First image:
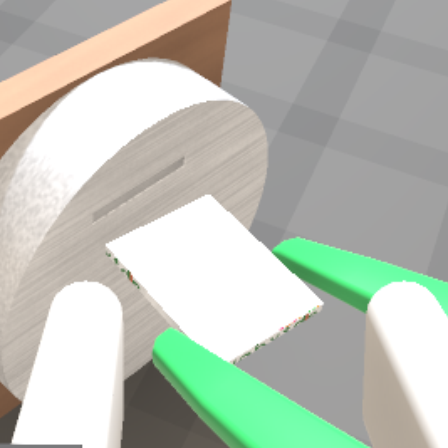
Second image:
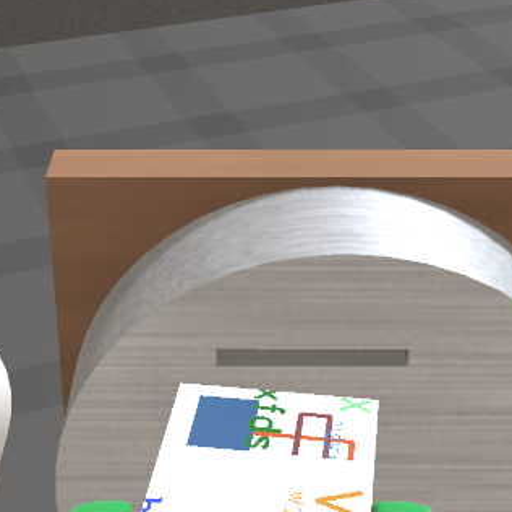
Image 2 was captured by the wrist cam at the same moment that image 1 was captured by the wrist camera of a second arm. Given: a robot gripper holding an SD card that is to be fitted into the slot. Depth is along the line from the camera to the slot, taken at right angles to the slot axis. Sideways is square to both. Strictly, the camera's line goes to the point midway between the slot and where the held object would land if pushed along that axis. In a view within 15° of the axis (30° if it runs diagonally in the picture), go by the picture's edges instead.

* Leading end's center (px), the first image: (158, 222)
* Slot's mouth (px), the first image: (140, 188)
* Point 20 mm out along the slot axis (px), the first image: (215, 246)
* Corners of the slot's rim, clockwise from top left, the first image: (93, 213), (185, 156), (184, 165), (93, 223)
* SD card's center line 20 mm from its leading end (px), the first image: (226, 291)
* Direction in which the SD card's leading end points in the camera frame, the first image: [-0.60, -0.53, 0.60]
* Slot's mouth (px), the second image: (312, 359)
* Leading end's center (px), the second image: (278, 397)
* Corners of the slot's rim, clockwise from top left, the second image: (216, 350), (408, 350), (407, 367), (217, 367)
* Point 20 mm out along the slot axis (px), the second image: (320, 464)
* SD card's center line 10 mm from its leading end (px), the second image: (268, 452)
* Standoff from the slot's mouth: 9 mm
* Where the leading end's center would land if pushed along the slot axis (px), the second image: (277, 351)
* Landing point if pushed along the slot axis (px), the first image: (124, 195)
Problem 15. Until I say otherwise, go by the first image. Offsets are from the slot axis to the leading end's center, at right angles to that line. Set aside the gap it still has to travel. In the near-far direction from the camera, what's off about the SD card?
It's too near the camera.
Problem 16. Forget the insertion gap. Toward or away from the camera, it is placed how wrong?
Too much toward the camera
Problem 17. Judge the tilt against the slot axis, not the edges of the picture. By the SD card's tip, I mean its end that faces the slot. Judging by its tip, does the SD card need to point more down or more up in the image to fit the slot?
down
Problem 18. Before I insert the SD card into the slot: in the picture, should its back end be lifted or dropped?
Lifted
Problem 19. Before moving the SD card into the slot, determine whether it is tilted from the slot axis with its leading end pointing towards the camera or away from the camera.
Away
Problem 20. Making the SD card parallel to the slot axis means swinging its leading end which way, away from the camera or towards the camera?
Towards
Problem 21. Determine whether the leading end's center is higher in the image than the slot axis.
No
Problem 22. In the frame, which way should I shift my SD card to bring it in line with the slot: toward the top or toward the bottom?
top
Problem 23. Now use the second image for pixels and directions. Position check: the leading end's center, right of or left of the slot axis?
Left
